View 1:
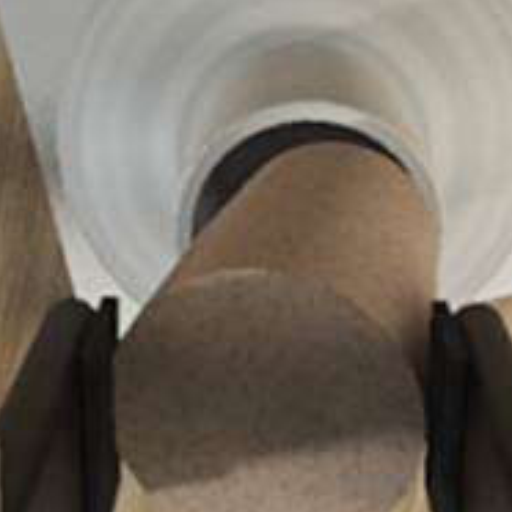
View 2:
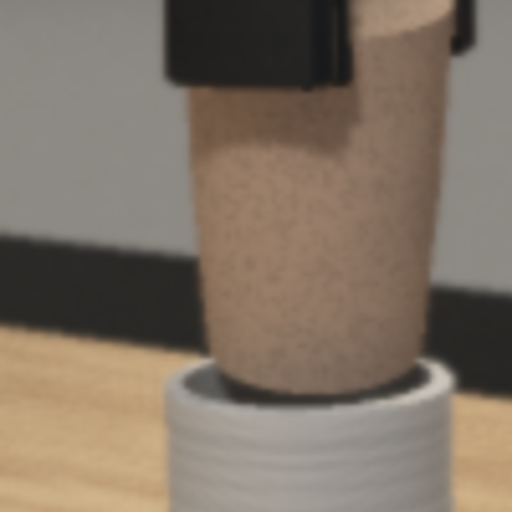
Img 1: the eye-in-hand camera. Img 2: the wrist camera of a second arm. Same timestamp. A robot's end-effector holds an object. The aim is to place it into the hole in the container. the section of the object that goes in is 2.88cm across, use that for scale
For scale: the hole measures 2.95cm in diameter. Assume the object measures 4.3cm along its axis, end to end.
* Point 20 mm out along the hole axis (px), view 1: (312, 285)
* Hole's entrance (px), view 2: (307, 377)
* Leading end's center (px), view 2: (315, 347)

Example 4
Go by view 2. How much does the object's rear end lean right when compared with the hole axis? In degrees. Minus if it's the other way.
+1

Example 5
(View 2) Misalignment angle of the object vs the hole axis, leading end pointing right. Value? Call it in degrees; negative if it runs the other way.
-1

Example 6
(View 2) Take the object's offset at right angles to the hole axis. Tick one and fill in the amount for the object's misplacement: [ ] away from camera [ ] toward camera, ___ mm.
Away from camera, 3 mm
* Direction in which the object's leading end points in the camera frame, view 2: [-0.04, 0.91, 0.41]

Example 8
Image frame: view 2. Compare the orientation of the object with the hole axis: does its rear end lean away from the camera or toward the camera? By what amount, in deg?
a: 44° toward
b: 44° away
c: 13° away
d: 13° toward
d

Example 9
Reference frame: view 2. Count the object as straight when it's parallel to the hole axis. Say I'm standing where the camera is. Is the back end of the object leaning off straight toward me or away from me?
Toward
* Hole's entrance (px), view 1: (309, 235)

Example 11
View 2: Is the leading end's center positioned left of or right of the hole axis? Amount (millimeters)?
1 mm right
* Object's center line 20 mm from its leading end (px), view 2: (316, 189)
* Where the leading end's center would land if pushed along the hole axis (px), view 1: (334, 232)
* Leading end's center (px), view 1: (335, 239)
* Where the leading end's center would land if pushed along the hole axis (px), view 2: (315, 372)
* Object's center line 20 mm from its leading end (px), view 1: (306, 309)
